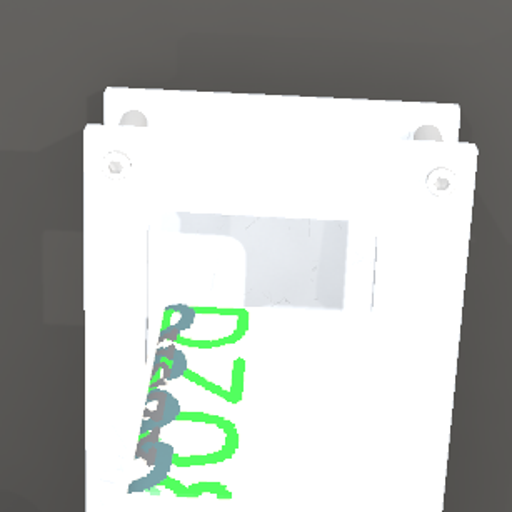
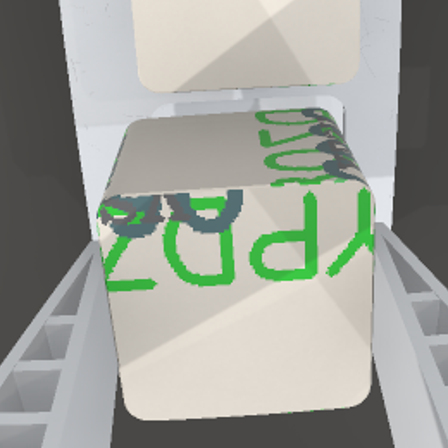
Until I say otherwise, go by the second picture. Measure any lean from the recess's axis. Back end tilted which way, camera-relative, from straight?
Toward the camera.

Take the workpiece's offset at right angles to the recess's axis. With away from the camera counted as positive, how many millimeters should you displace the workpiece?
4.5 mm

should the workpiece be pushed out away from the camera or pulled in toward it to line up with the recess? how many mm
pushed out away from the camera, 4.5 mm

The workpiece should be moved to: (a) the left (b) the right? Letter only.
b
